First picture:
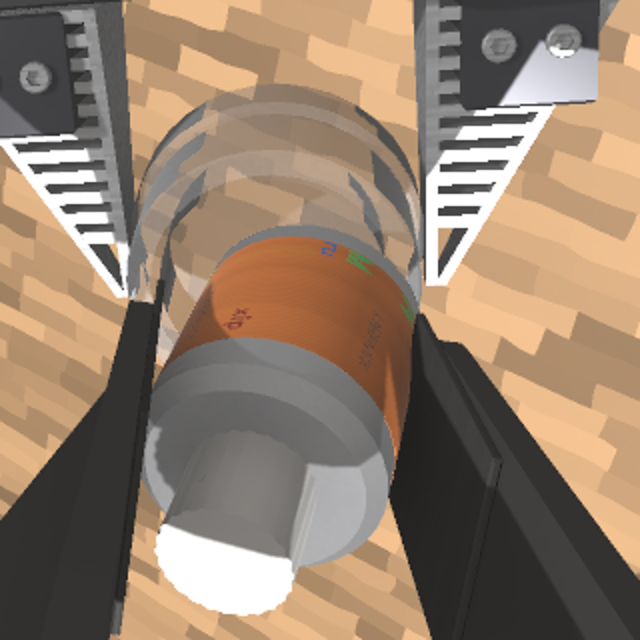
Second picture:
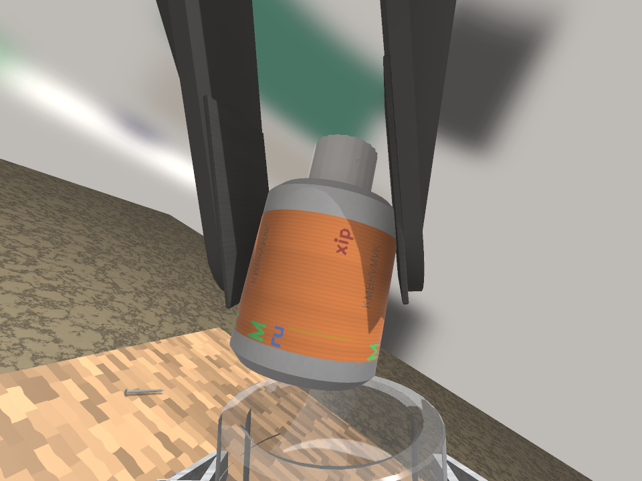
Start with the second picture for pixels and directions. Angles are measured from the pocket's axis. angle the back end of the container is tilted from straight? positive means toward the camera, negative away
-3°
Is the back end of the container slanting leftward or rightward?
It slants rightward.
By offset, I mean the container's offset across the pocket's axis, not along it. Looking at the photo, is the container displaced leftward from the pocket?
Yes
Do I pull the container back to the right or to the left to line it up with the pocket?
right
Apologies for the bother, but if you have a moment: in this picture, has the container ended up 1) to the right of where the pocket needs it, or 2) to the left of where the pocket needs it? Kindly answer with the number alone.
2
